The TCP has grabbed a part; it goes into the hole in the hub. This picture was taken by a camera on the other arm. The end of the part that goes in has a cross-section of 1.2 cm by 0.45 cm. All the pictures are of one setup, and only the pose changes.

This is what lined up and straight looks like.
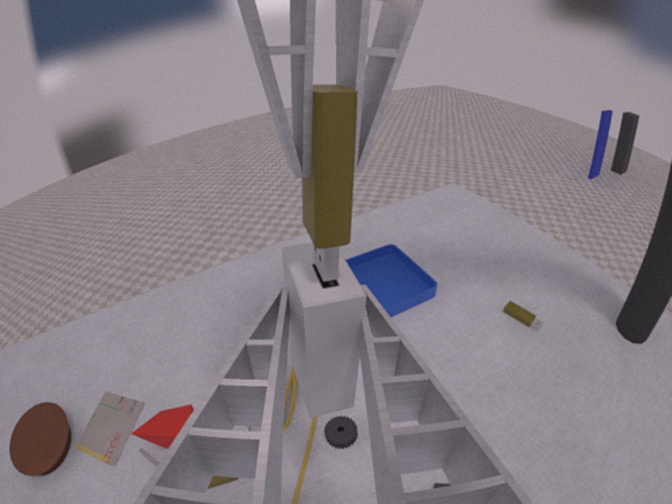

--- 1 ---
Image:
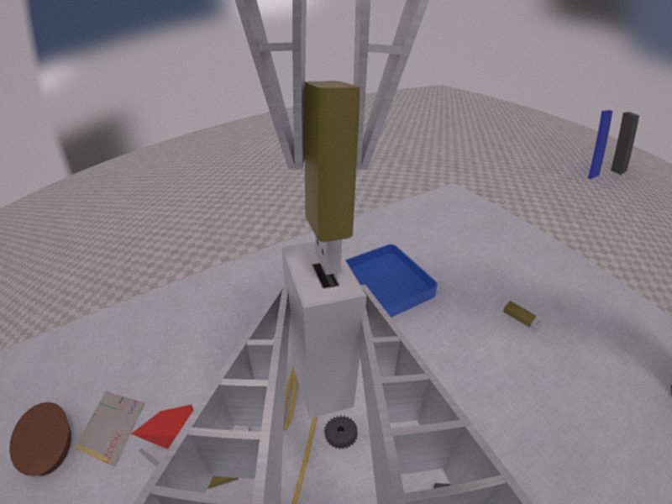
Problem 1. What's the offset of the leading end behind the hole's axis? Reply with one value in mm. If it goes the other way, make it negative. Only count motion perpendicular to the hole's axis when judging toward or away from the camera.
+2.2
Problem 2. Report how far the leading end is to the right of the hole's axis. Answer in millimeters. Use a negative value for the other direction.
+0.7
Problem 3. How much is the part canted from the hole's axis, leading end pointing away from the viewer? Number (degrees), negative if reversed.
0
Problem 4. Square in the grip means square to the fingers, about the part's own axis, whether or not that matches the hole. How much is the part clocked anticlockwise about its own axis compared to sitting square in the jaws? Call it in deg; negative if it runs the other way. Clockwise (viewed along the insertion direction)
+17

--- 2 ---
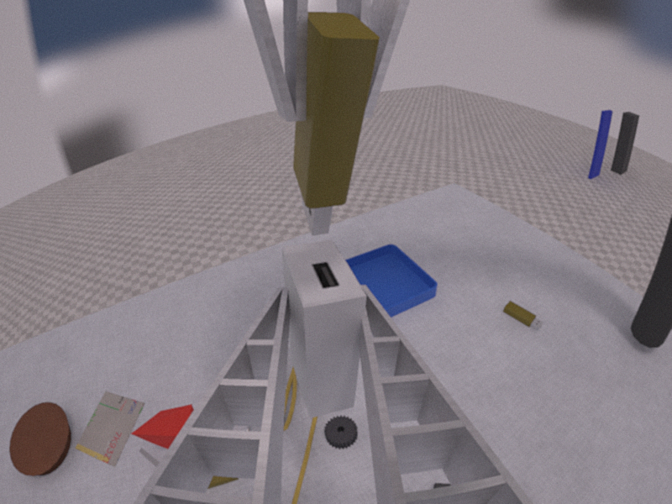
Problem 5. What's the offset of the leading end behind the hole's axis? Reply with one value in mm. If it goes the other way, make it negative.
-1.3
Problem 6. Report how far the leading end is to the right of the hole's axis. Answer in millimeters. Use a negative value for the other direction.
-2.9
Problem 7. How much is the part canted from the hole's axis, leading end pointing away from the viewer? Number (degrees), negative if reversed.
+21
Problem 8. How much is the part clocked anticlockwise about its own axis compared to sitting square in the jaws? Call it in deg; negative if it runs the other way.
0

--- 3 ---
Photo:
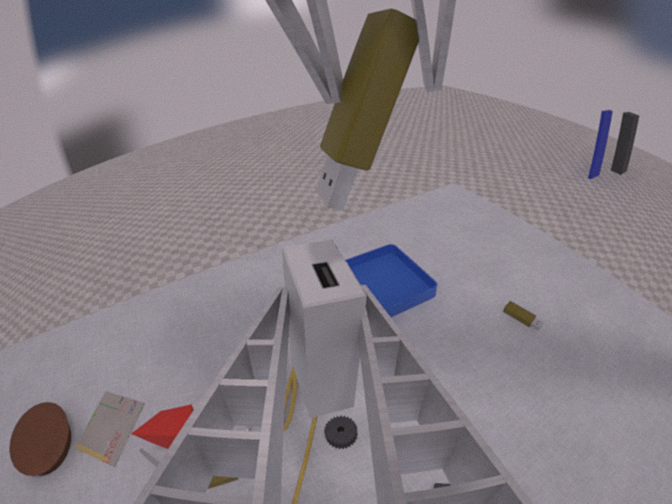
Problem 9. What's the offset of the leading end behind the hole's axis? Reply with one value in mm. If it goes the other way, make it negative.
+2.1
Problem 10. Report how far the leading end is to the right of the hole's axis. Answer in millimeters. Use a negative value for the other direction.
+0.6
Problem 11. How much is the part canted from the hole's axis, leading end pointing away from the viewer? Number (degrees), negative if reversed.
-8
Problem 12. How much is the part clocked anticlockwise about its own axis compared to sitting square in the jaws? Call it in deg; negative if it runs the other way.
+32
